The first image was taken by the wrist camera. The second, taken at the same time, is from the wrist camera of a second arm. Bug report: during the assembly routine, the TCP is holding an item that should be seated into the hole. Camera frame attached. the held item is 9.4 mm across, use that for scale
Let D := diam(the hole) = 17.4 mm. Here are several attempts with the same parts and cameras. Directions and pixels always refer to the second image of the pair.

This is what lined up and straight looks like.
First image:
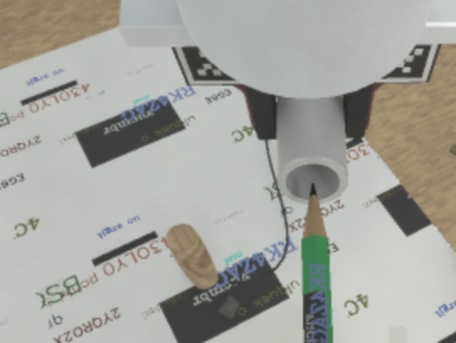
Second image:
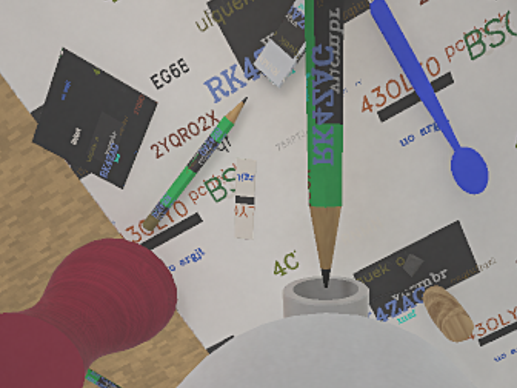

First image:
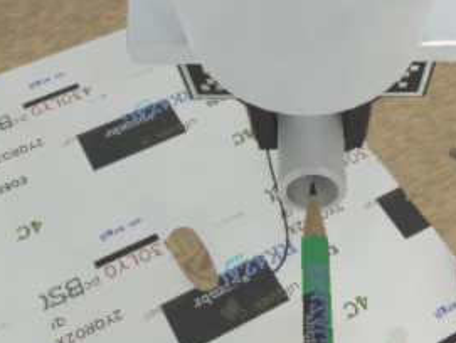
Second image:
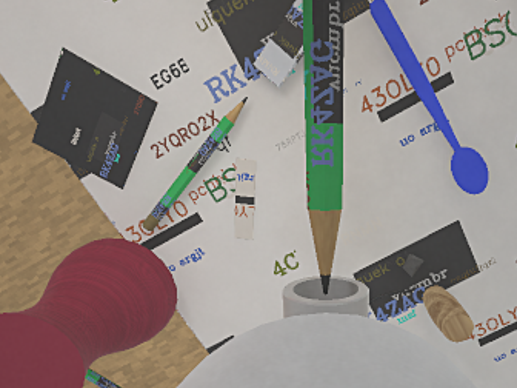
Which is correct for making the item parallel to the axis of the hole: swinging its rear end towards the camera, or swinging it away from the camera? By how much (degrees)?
0.2 degrees towards

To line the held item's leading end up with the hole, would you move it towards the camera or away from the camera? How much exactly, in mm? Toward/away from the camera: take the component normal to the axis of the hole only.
4.7 mm away

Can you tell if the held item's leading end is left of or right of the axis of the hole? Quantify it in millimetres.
0.1 mm left

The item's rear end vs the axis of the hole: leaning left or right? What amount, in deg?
0.1 degrees left

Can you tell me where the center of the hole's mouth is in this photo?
[326, 288]

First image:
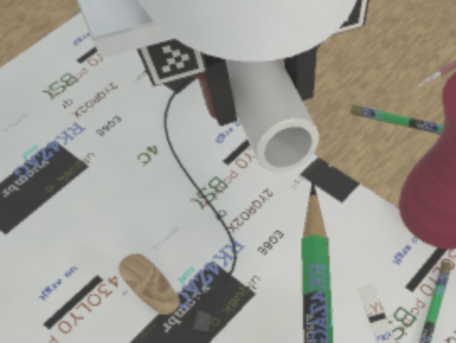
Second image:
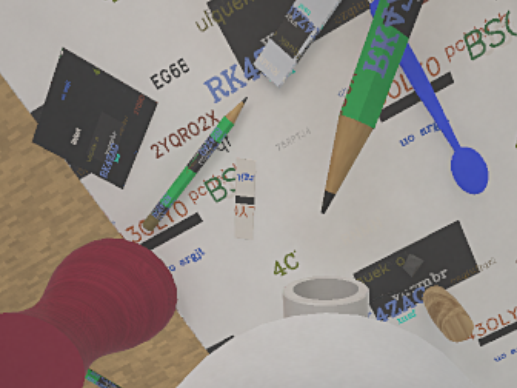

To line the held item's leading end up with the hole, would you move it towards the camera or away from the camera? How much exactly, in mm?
4.6 mm away

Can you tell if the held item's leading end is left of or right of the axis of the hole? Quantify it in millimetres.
0.7 mm left

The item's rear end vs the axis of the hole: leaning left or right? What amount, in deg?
20.8 degrees right

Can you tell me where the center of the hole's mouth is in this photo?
[326, 288]

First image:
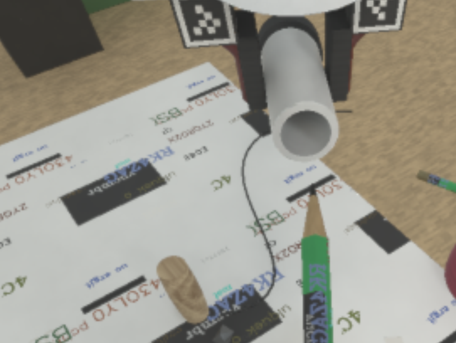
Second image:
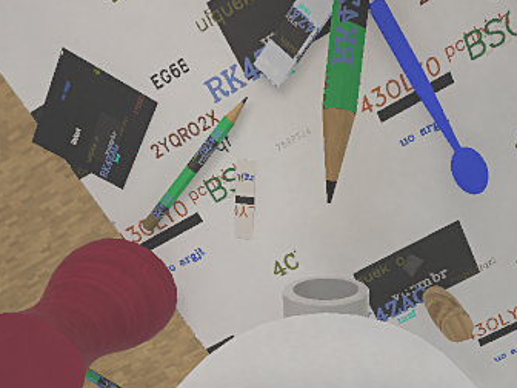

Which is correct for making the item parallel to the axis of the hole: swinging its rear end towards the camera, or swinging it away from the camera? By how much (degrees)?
9.0 degrees towards

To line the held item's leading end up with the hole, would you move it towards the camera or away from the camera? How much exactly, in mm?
1.6 mm towards

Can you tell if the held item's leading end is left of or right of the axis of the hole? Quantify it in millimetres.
0.9 mm right

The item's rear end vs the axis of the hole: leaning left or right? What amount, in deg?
6.7 degrees right

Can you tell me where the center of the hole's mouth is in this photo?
[326, 288]

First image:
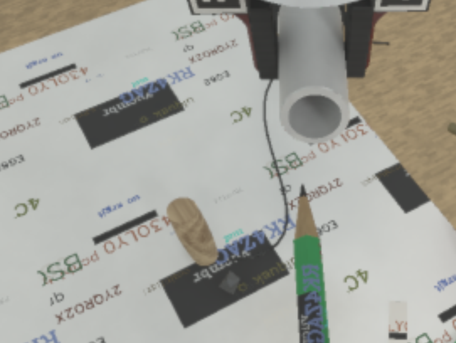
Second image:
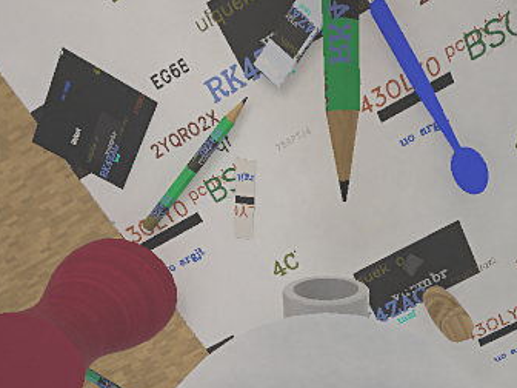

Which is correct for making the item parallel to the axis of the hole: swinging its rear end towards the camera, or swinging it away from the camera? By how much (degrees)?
0.2 degrees away

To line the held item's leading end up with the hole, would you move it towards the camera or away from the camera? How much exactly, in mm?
5.4 mm towards

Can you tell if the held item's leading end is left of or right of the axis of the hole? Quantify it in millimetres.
4.8 mm right

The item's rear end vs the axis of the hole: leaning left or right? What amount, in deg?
1.9 degrees left

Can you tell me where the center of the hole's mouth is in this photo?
[326, 288]

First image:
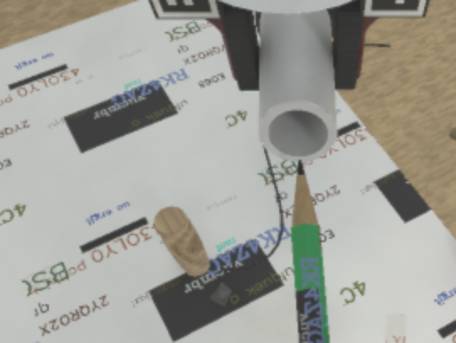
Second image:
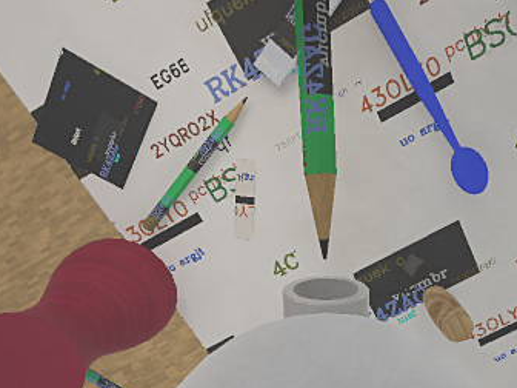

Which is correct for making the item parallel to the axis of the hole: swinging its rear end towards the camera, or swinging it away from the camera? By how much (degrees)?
9.5 degrees towards

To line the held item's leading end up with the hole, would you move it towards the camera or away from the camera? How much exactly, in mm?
2.1 mm towards

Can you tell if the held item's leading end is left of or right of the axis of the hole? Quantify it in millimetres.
0.2 mm left

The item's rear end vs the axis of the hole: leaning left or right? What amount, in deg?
2.6 degrees left

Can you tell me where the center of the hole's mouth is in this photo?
[326, 288]
